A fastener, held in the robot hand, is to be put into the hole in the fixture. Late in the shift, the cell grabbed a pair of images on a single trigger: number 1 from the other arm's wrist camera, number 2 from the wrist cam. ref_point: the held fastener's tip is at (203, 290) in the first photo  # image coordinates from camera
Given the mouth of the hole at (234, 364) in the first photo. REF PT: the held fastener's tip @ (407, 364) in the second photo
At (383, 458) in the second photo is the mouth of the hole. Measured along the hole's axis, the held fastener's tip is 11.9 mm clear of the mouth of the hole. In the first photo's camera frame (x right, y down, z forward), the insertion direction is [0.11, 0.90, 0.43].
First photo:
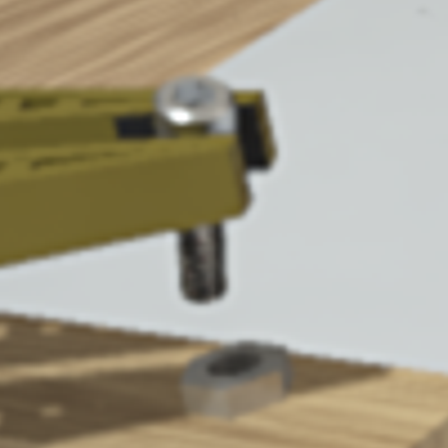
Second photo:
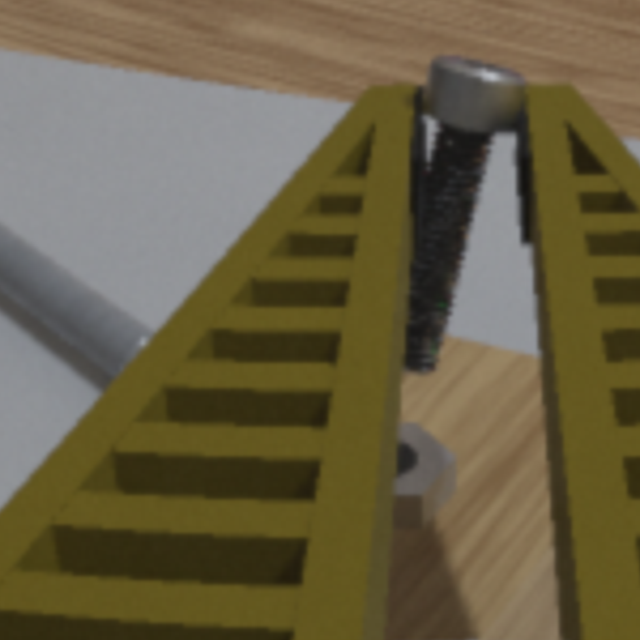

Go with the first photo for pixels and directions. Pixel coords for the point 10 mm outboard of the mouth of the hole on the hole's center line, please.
(217, 294)

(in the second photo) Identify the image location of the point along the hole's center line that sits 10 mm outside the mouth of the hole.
(380, 376)

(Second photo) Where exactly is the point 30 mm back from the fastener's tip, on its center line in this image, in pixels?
(480, 67)

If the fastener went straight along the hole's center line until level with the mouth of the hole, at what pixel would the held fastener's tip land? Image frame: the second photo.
(409, 462)

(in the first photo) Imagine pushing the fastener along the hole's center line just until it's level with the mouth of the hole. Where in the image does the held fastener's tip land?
(224, 374)

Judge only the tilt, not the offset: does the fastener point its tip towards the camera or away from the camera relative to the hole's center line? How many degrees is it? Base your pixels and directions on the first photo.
Away, 18°

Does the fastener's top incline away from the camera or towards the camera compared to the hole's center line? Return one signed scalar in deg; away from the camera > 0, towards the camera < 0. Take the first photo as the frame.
-18

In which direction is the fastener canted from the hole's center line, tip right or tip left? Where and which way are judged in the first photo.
Left

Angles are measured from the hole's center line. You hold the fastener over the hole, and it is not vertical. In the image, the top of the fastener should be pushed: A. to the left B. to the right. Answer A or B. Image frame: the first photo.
A

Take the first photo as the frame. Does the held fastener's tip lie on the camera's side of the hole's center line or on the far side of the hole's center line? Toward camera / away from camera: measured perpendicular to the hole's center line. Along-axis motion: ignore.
Camera's side

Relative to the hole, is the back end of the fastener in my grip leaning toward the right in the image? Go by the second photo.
Yes

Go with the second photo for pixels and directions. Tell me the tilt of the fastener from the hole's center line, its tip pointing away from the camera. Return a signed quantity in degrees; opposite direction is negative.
-13

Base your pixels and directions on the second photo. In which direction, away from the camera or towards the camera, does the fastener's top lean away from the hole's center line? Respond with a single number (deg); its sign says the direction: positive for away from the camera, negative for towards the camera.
13
